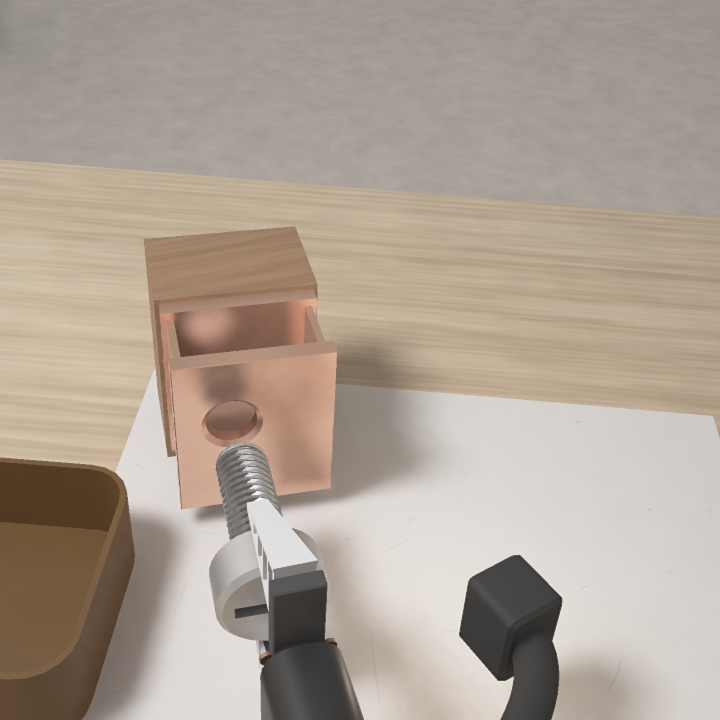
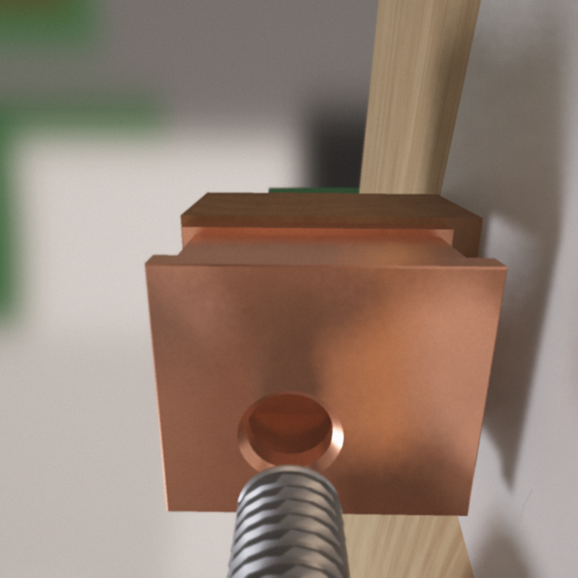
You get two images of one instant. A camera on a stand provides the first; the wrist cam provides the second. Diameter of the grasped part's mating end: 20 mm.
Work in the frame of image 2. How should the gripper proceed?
It's lined up and straight, so push it straight in.
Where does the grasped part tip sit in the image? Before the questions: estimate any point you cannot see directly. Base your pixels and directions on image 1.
(240, 460)
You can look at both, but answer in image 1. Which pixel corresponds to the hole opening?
(232, 424)
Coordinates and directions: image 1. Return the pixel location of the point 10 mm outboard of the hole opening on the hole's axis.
(236, 441)
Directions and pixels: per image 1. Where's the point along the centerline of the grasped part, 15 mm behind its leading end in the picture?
(247, 488)
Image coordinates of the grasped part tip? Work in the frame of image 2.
(289, 504)
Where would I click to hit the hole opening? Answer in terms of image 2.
(289, 437)
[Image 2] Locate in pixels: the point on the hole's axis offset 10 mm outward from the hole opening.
(289, 465)
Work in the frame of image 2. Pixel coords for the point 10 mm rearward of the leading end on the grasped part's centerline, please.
(288, 547)
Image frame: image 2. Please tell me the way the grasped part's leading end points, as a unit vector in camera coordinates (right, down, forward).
[0.01, -0.33, 0.94]
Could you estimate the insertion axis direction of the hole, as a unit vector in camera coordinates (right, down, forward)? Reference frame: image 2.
[0.01, -0.33, 0.94]
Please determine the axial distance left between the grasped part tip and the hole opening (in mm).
21
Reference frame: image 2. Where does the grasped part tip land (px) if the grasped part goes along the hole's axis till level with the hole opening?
(289, 437)
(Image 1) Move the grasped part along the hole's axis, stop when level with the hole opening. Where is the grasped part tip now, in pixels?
(232, 424)
